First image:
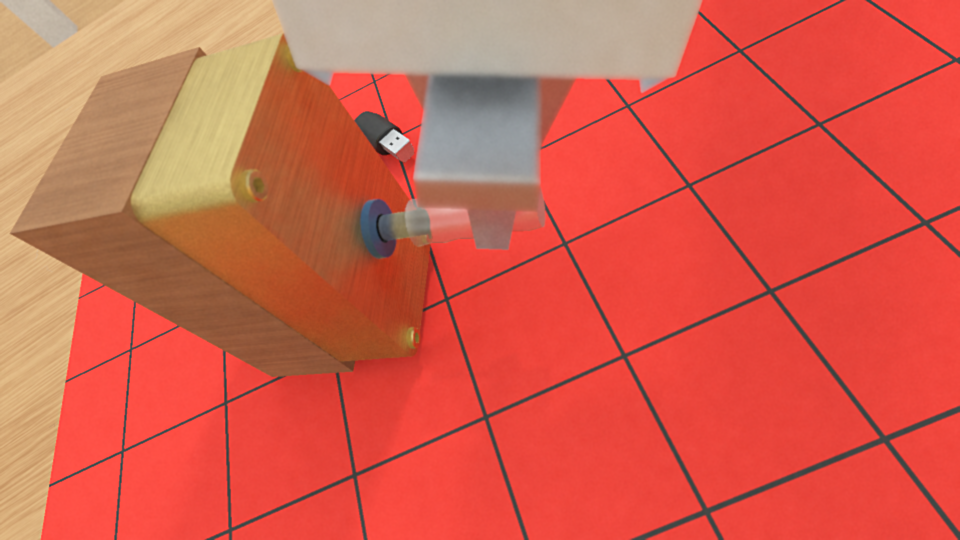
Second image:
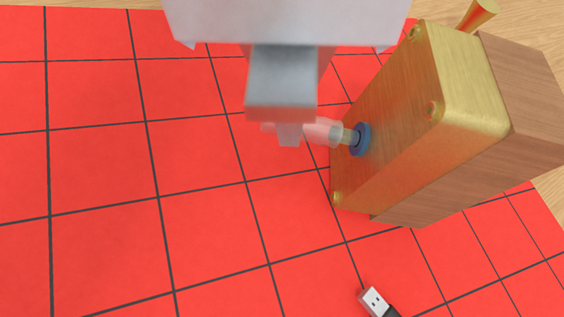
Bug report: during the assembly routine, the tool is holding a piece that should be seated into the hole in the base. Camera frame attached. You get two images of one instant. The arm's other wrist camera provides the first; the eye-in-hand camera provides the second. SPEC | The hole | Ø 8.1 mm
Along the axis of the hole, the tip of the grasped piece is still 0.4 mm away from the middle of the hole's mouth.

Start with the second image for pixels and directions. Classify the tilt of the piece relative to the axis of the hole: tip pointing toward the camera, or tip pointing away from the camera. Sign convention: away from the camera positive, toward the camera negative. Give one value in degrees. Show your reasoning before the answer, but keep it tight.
Tip at [355, 138]
20 mm back along its center line: [317, 129]
If it were straight, that would be at [317, 130]
The difference has a component of 0.0 px toward the camera
At about 0.65 px/mm, that's 0.0 / 0.65 = 0.0 mm
Its tail end leans asin(0.0 / 20) = 0° that way
Answer: 0
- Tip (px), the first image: [384, 227]
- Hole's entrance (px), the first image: [383, 228]
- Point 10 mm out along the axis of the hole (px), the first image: [414, 223]
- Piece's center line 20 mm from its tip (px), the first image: [448, 218]
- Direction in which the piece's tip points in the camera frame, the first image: [-0.94, 0.12, 0.31]
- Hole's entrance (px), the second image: [356, 138]
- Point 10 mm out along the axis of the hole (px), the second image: [337, 134]
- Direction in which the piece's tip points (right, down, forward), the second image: [0.96, 0.19, 0.21]
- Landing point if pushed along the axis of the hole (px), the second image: [356, 138]
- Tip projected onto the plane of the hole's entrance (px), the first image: [383, 228]
